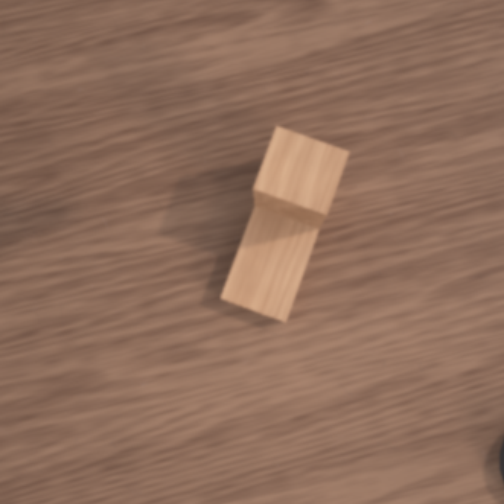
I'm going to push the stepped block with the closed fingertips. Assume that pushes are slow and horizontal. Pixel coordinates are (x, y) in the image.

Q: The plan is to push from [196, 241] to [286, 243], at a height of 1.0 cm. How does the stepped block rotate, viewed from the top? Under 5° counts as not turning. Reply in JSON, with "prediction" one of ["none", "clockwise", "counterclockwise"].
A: {"prediction": "counterclockwise"}
